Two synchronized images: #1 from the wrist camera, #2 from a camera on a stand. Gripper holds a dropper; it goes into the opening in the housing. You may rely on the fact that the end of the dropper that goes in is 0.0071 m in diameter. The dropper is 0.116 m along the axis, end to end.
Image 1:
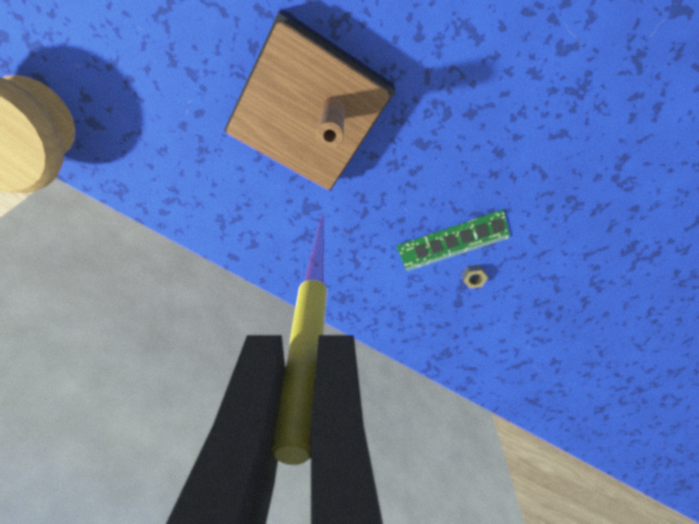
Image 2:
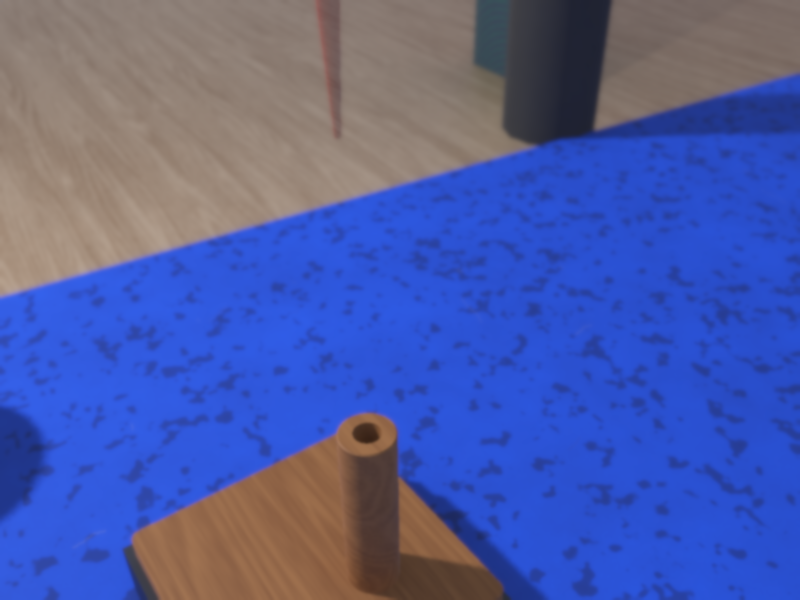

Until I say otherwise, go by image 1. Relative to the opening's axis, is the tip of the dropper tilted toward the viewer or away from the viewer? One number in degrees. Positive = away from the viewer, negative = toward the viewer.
-1
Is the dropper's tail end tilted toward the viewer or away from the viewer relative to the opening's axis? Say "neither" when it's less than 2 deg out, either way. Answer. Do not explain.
neither
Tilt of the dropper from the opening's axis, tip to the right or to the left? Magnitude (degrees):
0 deg
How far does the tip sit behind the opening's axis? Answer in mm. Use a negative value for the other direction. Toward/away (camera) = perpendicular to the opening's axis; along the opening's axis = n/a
7.7
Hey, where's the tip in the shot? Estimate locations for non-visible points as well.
(322, 216)
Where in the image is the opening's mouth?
(329, 135)
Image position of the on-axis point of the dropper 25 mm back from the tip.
(318, 246)
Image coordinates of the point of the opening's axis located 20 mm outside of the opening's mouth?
(328, 147)
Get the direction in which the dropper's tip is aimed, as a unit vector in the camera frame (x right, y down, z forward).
[0.01, -0.58, 0.82]
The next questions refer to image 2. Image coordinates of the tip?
(337, 137)
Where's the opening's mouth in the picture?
(367, 432)
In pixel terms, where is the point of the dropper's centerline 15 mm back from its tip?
(332, 59)
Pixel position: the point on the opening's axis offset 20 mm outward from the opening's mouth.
(364, 374)
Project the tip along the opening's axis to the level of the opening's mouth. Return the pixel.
(356, 453)
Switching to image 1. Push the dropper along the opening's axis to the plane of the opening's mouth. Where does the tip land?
(330, 148)
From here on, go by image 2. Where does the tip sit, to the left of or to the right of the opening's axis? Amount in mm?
3.1 mm left
